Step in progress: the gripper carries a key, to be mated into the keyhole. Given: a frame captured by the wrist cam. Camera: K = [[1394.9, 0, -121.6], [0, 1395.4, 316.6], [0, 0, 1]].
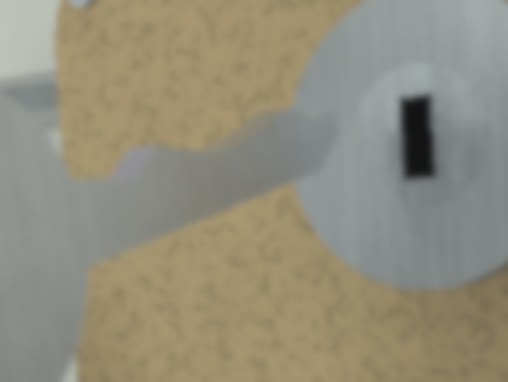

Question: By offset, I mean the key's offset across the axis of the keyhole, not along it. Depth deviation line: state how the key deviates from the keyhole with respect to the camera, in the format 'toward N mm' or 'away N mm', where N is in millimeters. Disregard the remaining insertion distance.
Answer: away 3 mm

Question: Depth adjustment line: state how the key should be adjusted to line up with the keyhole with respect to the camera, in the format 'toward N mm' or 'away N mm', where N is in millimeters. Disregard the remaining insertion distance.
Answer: toward 3 mm

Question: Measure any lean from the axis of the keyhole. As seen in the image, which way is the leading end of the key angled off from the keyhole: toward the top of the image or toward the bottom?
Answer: top

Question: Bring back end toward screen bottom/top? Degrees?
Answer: Toward screen top, 12°

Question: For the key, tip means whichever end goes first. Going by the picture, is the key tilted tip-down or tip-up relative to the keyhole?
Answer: tip-up

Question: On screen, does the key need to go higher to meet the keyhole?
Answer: No

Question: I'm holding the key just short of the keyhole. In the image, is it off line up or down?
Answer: up

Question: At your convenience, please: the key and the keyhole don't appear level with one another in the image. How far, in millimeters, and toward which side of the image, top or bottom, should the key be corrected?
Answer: Toward the bottom, 1 mm
